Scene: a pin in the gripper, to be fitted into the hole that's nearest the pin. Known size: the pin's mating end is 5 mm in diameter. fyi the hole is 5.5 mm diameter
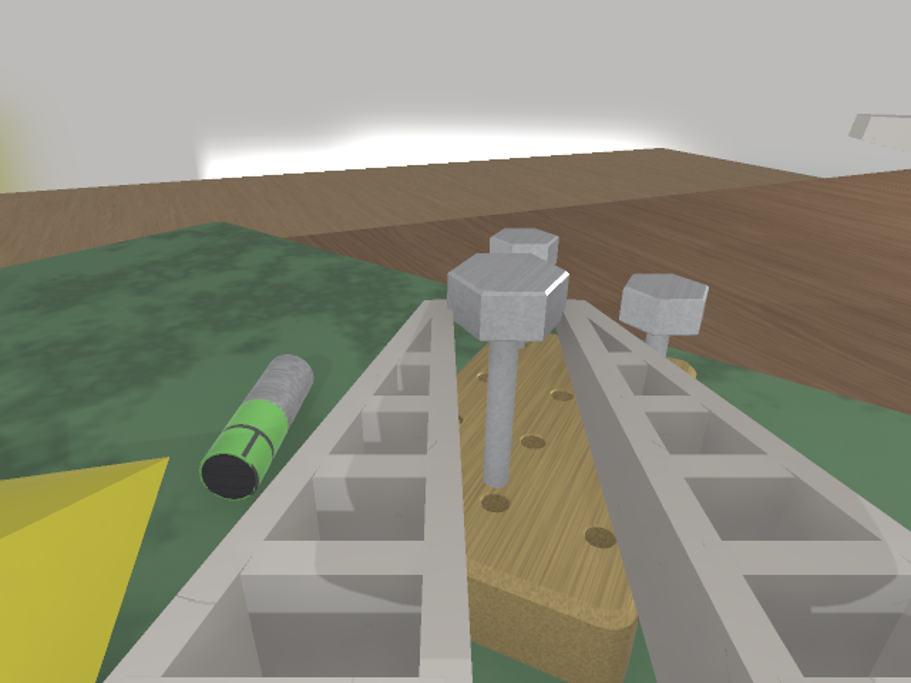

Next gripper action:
Tilt the pin's rear end 3° away from the camera, pivoting on its tip. Then slide it straight in.
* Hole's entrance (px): (495, 501)
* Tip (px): (495, 478)
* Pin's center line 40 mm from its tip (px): (507, 289)
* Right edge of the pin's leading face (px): (508, 479)
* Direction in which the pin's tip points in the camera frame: [0.00, 0.88, 0.47]
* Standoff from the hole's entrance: 6 mm
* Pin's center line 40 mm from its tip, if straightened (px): (507, 284)
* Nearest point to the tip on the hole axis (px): (496, 478)
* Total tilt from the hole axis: 3°
